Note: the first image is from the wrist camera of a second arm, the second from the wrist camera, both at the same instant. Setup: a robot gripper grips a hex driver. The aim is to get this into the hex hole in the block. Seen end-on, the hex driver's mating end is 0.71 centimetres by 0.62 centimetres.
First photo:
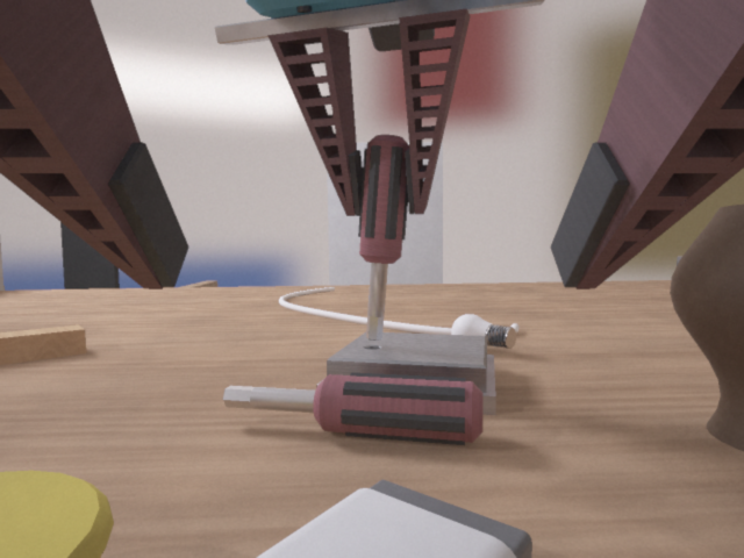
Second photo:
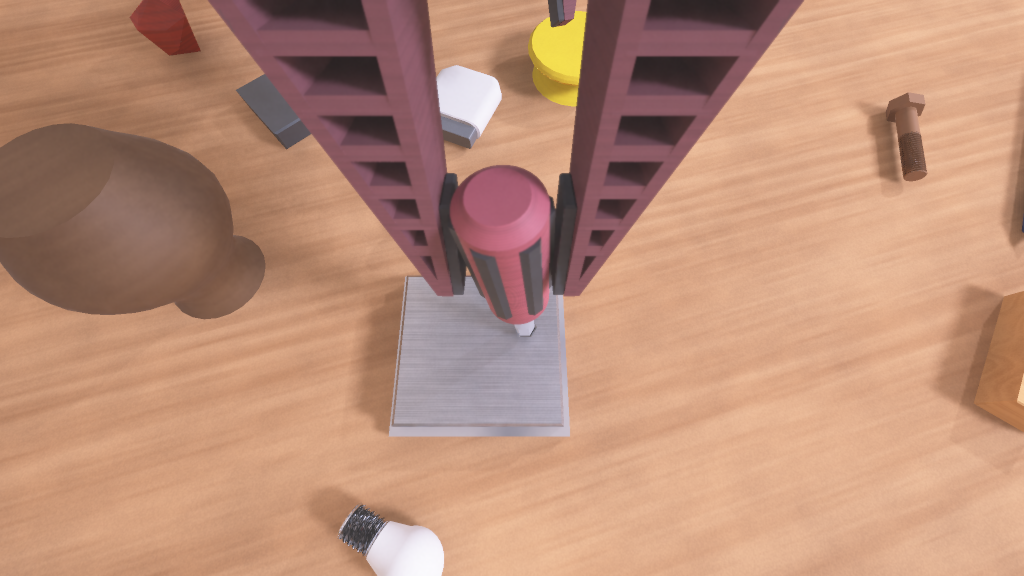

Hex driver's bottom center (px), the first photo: (374, 338)
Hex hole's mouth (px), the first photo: (372, 347)
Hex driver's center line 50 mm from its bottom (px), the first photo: (382, 219)
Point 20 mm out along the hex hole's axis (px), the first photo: (372, 299)
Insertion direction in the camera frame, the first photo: [0.01, 1.00, 0.07]
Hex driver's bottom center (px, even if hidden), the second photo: (524, 327)
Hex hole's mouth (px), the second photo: (525, 327)
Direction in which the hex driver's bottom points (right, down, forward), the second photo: [0.09, 0.36, 0.93]
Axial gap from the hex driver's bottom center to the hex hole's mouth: 3.4 mm
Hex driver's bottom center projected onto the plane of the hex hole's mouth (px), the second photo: (524, 329)
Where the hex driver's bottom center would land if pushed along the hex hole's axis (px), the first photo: (374, 346)
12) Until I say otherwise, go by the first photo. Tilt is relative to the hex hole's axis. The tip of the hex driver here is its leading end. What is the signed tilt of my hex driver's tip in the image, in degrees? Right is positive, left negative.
-4.9°
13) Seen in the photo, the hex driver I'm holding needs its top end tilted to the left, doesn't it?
Yes
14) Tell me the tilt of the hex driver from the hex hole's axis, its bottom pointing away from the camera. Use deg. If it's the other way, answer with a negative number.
1.5
